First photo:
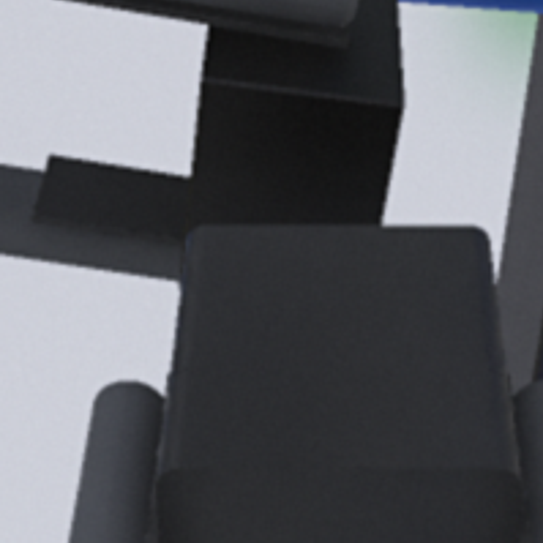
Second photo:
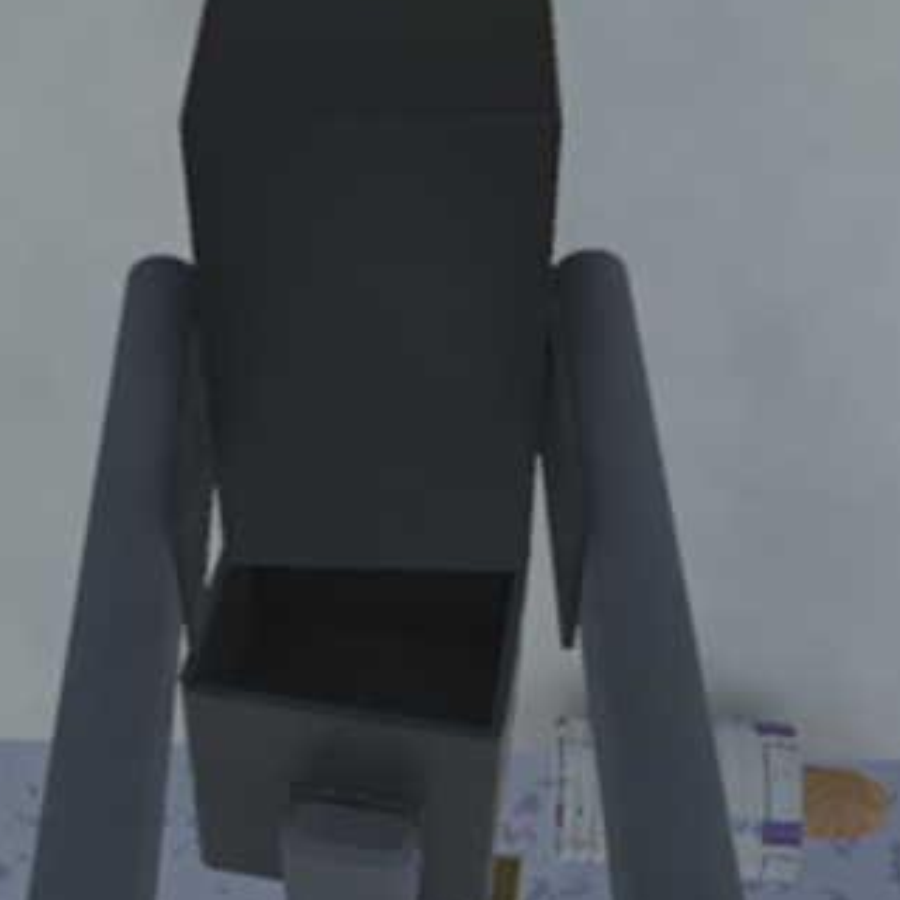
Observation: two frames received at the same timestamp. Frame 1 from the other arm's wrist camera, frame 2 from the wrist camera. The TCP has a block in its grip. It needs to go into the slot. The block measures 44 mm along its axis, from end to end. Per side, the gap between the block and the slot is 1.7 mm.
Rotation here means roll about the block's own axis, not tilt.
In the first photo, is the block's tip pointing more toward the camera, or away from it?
Toward

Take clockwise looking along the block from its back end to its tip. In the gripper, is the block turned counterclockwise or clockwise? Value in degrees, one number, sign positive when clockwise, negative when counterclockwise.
2

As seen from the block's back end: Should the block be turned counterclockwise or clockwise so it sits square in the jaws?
Counterclockwise

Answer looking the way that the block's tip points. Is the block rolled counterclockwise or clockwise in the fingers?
Clockwise

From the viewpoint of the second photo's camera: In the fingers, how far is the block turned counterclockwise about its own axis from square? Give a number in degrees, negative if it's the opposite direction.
-2

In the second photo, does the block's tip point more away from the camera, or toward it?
Away
